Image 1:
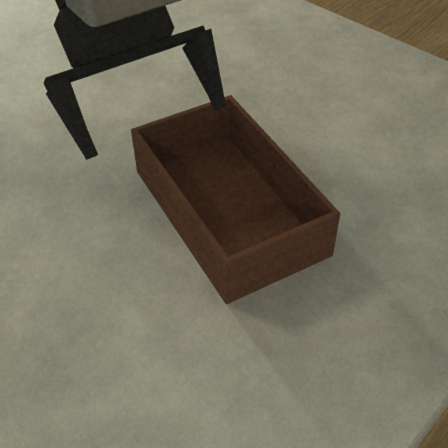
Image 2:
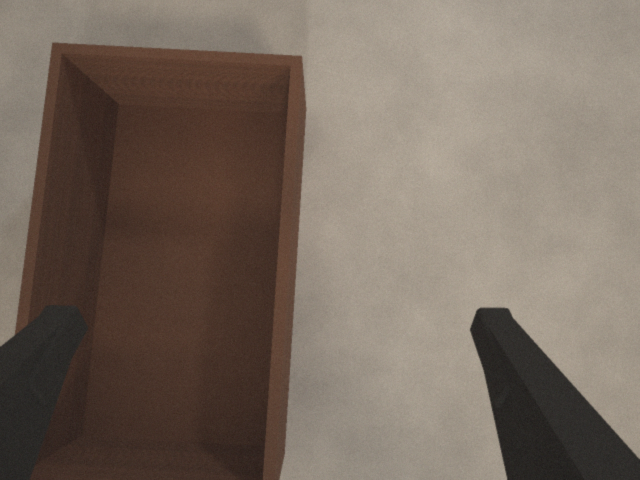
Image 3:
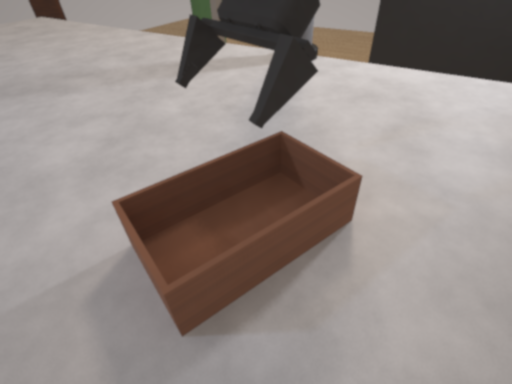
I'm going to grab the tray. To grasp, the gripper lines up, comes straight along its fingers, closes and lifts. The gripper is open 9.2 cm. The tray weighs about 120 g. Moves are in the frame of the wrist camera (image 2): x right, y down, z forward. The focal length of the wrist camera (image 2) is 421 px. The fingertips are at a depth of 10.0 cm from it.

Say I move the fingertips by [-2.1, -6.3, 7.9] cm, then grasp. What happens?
It's held firmly, and lifts cleanly.
